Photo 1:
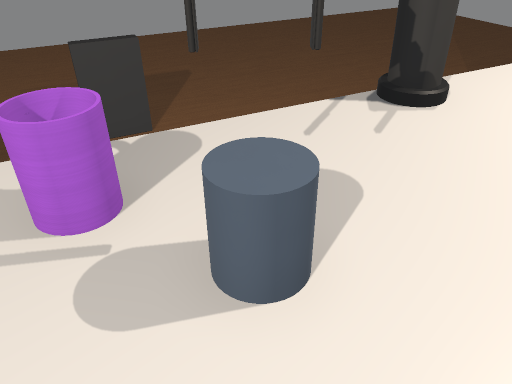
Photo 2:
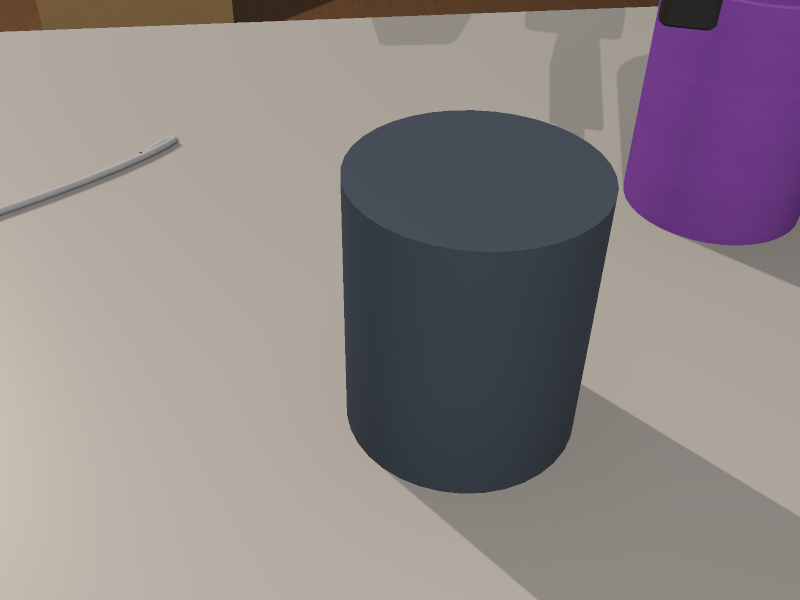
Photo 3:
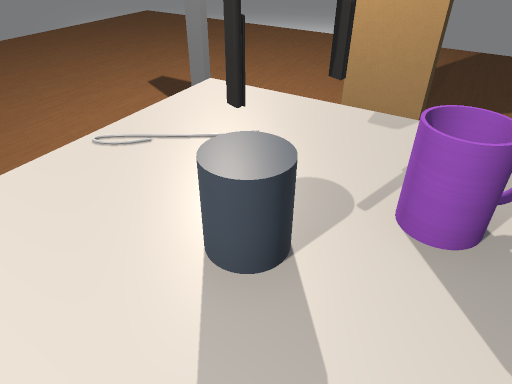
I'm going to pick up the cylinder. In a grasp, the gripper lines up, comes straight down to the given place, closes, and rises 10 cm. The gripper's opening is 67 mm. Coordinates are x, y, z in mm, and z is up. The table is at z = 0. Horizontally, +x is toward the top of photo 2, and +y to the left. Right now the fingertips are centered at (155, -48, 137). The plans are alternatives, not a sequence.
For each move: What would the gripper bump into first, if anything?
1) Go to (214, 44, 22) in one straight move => The cylinder
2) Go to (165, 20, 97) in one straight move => Nothing
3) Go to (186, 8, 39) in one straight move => The cylinder
